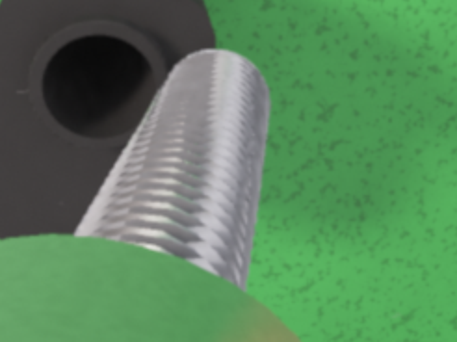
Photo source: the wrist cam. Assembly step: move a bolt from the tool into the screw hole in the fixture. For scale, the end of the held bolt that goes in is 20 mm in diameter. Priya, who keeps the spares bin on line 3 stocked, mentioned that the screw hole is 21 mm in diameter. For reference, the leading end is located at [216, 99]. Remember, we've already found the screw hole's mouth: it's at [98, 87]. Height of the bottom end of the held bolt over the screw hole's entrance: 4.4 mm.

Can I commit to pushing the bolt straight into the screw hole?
Not yet. Swing the bolt's back end 11° right and 7° farther from the camera, pivoting on its leading end. Move the bolt 21.0 mm left and 2.8 mm closer to the camera. Then slide it straight in.
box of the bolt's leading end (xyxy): [166, 51, 266, 145]
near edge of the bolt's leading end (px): [213, 51]
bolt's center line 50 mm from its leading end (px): [175, 219]
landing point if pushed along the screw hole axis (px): [213, 90]
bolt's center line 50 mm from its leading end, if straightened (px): [256, 254]
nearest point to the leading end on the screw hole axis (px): [98, 97]
